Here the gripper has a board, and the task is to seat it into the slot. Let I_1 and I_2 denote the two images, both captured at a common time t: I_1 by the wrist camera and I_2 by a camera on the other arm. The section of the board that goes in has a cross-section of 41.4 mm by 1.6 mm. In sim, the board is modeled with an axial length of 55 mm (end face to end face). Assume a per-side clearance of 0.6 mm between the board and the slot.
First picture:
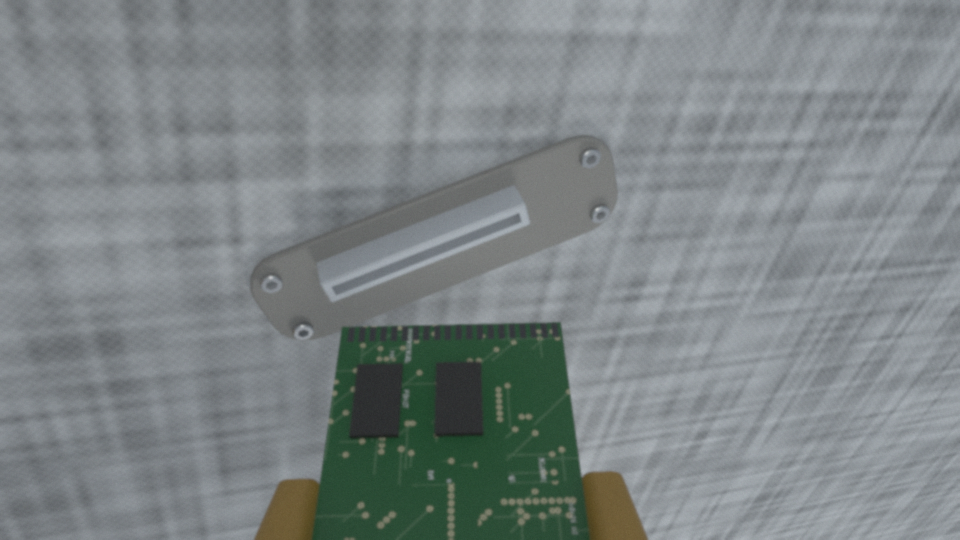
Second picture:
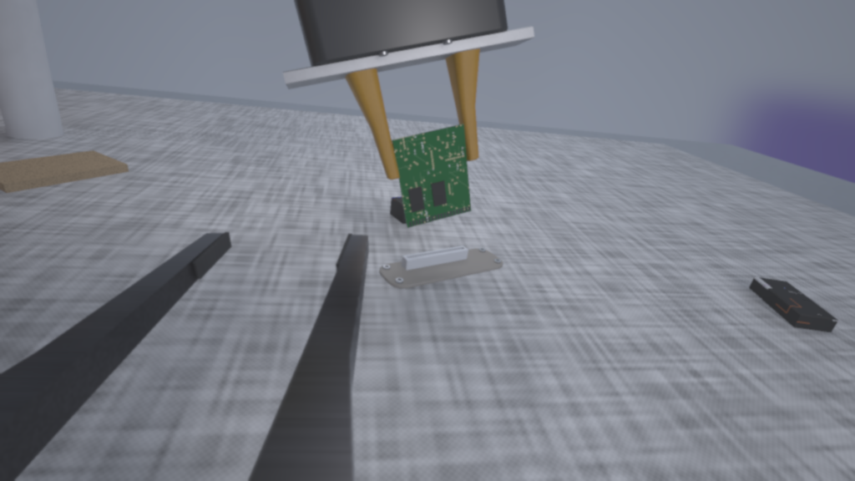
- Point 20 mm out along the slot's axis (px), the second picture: (440, 223)

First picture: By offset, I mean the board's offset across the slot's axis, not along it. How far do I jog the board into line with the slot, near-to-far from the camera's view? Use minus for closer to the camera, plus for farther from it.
+1.0 mm
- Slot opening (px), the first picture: (427, 254)
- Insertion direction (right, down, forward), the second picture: [-0.11, 0.90, 0.42]
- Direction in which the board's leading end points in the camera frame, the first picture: [-0.02, -0.70, 0.71]
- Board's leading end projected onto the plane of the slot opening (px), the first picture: (424, 251)
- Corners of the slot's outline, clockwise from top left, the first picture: (331, 287), (519, 212), (521, 222), (336, 295)
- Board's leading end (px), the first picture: (451, 326)
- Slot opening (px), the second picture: (436, 252)
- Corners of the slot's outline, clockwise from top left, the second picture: (406, 256), (462, 246), (464, 248), (408, 258)
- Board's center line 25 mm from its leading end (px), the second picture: (434, 181)
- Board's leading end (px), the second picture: (439, 219)

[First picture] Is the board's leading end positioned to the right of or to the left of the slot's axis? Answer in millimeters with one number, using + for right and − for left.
-0.5
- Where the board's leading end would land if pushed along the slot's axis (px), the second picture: (435, 251)

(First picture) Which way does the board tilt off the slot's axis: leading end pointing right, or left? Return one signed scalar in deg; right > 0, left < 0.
15

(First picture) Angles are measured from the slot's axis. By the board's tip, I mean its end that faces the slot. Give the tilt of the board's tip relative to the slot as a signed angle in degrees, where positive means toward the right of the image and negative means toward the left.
+15°

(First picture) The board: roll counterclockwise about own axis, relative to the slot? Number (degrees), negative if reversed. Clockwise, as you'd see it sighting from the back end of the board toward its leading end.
-14

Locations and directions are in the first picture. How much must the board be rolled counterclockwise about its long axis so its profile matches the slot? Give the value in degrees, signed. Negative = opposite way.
14

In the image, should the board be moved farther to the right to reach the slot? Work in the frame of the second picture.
Yes

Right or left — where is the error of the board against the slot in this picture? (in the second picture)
Left
